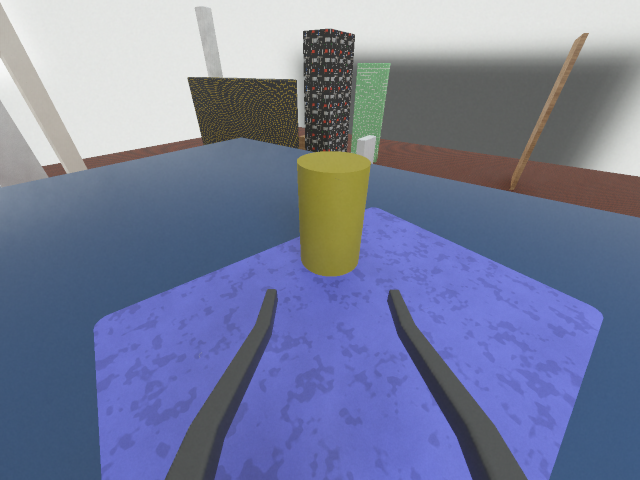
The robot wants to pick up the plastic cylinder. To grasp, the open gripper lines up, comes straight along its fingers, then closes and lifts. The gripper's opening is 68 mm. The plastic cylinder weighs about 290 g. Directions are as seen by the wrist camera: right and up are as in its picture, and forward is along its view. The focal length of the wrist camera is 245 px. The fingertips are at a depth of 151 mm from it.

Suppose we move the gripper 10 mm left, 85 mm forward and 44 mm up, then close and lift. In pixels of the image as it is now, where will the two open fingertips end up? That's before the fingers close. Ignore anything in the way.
(282, 229) and (353, 230)

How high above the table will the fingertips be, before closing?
40 mm

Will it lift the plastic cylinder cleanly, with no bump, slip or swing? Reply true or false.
false
